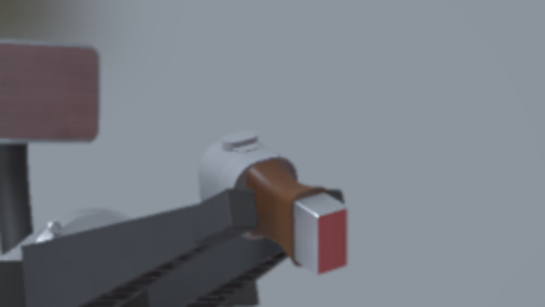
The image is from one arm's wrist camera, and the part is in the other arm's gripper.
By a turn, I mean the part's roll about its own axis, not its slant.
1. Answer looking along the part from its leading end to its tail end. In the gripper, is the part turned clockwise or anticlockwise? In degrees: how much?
15 degrees anticlockwise

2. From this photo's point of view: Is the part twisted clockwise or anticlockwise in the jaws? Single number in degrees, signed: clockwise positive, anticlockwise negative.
-15

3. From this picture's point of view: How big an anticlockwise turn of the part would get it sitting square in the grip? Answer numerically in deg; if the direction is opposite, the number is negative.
-15
